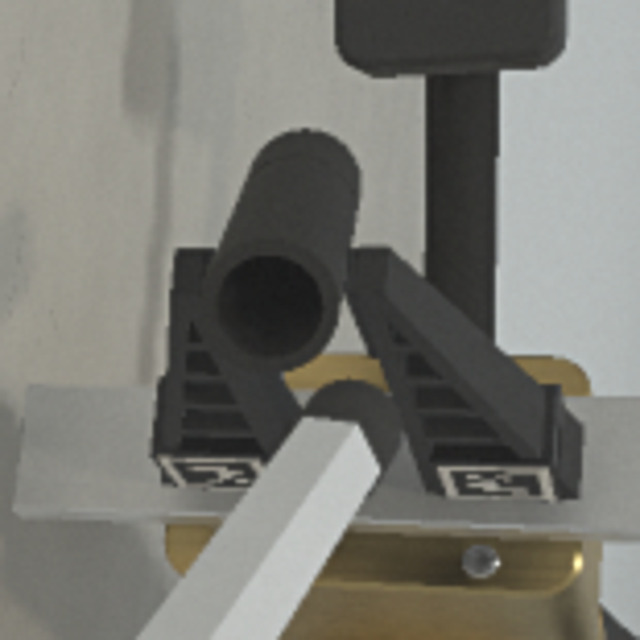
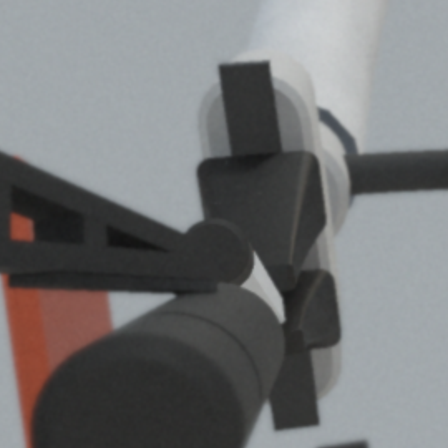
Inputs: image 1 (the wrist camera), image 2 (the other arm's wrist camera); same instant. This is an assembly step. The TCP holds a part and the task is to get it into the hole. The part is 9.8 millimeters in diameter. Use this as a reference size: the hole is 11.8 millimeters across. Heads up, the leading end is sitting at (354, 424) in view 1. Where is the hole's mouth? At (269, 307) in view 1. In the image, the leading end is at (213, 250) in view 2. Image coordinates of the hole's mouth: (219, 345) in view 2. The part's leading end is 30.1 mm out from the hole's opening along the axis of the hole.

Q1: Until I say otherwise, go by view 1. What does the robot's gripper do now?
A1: Tilt the part's tail end 10° right and 2° closer to the camera, pivoting on its leading end. Shift the part 11.0 mm left and 0.9 mm closer to the camera. Then slide it straight in.
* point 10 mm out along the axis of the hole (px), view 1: (261, 333)
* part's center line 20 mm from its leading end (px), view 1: (304, 497)
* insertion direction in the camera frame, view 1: [0.21, -0.37, 0.91]
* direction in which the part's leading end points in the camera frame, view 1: [0.38, -0.36, 0.85]
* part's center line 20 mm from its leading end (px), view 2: (227, 268)
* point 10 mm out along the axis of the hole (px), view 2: (227, 336)
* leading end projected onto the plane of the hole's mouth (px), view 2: (186, 260)
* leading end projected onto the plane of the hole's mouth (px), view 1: (366, 333)
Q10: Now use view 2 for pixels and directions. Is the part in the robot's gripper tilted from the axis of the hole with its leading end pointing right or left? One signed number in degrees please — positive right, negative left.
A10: 0
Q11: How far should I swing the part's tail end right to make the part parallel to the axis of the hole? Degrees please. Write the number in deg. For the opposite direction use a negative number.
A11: 0
